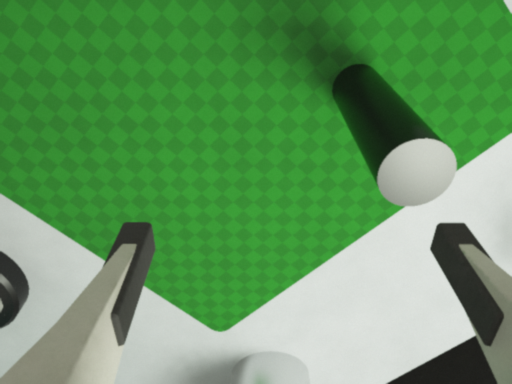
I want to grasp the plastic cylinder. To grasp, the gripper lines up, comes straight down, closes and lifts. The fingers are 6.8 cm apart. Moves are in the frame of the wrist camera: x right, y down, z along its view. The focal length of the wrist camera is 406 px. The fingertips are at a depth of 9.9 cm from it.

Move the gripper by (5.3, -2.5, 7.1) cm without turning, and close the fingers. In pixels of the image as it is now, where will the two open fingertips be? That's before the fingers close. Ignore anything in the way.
(323, 157) and (486, 157)

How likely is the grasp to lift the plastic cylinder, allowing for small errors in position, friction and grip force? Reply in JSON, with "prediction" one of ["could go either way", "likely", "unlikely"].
{"prediction": "likely"}

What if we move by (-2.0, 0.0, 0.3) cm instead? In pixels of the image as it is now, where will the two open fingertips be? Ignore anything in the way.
(78, 234) and (347, 234)

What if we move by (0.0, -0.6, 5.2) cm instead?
(189, 205) and (371, 205)

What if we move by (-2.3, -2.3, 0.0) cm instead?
(60, 143) and (338, 144)

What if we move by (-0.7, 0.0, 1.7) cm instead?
(146, 229) and (383, 229)

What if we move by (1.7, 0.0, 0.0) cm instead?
(224, 235) and (502, 236)

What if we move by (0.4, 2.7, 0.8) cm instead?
(176, 336) and (434, 336)

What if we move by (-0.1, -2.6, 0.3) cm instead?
(153, 132) and (423, 132)
